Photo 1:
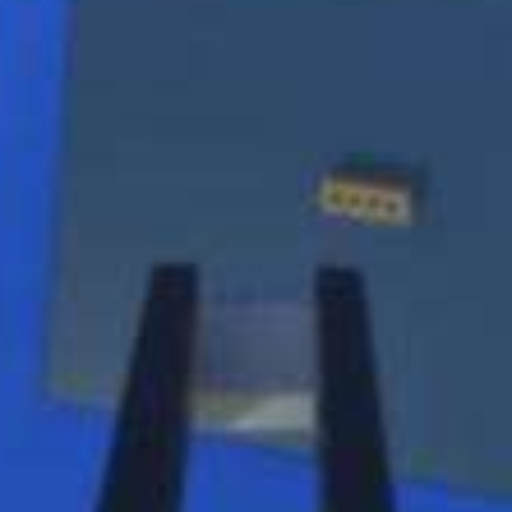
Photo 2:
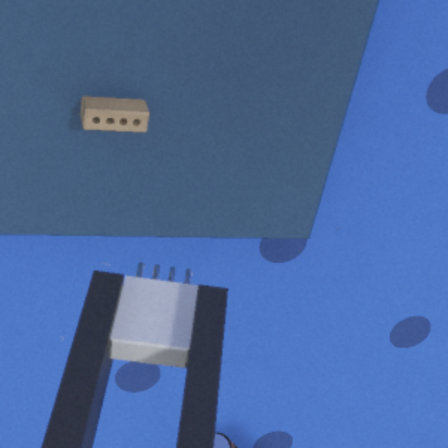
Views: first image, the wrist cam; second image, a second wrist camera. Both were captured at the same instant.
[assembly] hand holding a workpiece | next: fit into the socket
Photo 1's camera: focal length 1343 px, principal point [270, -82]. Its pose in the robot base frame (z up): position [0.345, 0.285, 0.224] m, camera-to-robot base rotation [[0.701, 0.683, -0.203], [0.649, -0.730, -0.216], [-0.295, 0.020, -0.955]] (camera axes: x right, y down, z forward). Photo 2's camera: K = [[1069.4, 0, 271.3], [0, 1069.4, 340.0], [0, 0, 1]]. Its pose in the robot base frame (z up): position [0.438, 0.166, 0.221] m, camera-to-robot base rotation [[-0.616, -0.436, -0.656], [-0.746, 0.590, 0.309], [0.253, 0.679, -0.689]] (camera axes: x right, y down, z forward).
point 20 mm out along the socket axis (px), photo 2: [134, 183]
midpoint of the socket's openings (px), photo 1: [363, 202]
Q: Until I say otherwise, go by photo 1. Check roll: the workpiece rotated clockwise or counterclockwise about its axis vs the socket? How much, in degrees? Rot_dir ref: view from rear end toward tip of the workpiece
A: counterclockwise, 3 deg
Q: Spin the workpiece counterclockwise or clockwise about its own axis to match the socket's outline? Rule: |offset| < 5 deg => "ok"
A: ok
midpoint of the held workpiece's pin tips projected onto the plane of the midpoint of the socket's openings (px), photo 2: [122, 122]
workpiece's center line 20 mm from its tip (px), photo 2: [151, 338]
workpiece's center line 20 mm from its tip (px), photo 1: [254, 388]
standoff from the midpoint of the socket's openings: 43.2 mm
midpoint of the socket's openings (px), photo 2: [116, 121]
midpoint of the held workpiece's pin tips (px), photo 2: [165, 267]
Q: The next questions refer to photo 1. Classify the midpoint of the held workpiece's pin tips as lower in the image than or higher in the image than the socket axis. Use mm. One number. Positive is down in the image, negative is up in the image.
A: -0.1
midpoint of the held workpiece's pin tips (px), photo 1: [258, 292]
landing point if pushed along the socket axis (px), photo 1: [355, 200]
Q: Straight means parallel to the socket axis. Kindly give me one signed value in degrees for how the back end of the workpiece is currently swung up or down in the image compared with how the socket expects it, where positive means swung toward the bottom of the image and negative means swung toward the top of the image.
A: +8°
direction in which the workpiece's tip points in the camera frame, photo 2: [0.01, -0.57, 0.82]
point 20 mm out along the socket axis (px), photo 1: [325, 238]
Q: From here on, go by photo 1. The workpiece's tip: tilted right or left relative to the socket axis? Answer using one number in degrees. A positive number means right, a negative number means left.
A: -16
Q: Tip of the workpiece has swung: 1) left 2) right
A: 1
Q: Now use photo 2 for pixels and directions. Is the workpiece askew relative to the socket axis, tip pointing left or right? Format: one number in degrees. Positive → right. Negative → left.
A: 14
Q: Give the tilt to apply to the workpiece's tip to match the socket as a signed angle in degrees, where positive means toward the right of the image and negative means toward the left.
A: -14°
